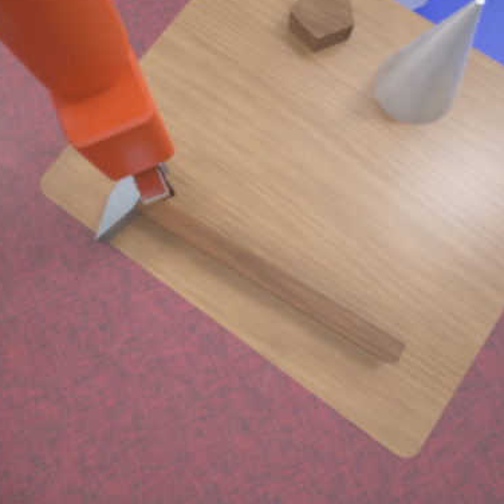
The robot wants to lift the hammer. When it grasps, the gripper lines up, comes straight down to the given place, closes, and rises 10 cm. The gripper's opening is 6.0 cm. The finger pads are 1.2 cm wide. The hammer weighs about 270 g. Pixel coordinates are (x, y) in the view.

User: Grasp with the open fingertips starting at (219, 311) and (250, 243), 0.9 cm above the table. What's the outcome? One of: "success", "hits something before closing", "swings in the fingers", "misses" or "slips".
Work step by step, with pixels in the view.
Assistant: Way in: clear.
The fingers overlap it by 0.7 cm from their tips.
Width at the pads: 2.1 cm
Once gripped, the pads press on it about 15° from head-on.
Weight: about 270 g
Center of mass: (154, 205), 8.6 cm horizontally from the middle of where it's gripped
That's more twist than the pads can resist.
Answer: swings in the fingers
